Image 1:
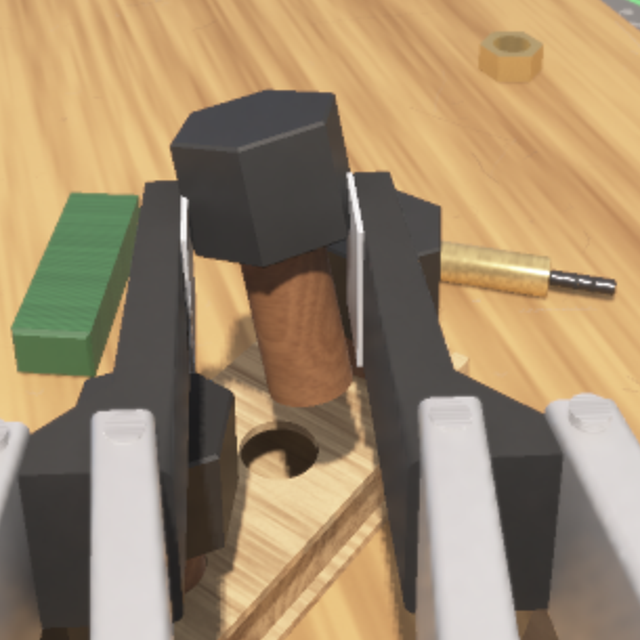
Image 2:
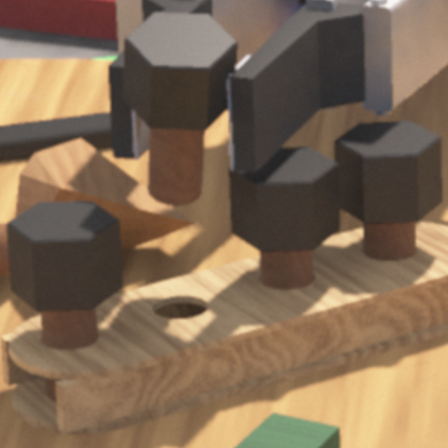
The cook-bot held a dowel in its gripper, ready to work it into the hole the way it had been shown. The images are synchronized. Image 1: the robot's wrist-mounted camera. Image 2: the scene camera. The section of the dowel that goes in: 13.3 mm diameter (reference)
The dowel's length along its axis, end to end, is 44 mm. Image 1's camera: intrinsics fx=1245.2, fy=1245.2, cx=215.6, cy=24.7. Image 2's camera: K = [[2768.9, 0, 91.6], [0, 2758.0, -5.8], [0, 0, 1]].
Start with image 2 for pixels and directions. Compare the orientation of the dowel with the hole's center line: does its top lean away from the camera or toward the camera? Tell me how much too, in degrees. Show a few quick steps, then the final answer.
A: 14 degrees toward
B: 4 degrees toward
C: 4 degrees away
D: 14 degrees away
If it were straight, the dowel would be seen about 67° from end-on
It's seen about 53° from end-on
Its top leans 67 - 53 = 14° toward the camera, so its lower end points away from the camera
=> A
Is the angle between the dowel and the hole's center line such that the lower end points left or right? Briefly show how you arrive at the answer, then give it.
Lower end at [174, 189]
30 mm back along its center line: [179, 88]
If it were straight, that would be at [169, 73]
The difference has a component of 9.2 px right
At about 4.21 px/mm, that's 9.2 / 4.21 = 2.2 mm
Its top leans asin(2.2 / 30) = 4° that way, so its lower end points left
=> Left
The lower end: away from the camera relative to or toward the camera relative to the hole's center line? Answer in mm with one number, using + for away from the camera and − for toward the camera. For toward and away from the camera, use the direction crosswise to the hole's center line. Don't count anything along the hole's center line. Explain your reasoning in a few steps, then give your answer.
Image 2: lower end at [174, 189], hole at [180, 307]
Image 1: lower end at [310, 383], hole at [278, 449]
Let g be the gap along the axis, d the offset away from image 2's camera, and s the offset to the right in image 2
s ≈ -0.1 mm
In image 2 it looks 28.5 mm out along the axis: 0.91 g + 0.42 d = 28.5
In image 1 it looks 9.6 mm out along the axis: 0.71 g - 0.65 d - 0.28 s = 9.6
Solving: g = 25.3 mm, d = 13.0 mm
=> +13.0
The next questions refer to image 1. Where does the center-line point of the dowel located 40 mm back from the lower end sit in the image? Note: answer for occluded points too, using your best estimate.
[258, 142]
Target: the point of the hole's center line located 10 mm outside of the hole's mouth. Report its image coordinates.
[277, 404]
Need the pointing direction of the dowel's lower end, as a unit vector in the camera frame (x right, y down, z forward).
[0.21, 0.95, 0.23]
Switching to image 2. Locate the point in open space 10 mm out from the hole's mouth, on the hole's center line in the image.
[178, 269]
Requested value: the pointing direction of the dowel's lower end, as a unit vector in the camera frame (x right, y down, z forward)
[-0.02, 0.84, 0.55]
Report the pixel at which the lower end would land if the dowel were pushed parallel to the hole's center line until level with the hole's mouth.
[179, 284]
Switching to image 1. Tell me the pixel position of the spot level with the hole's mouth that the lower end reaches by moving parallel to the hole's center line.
[312, 503]
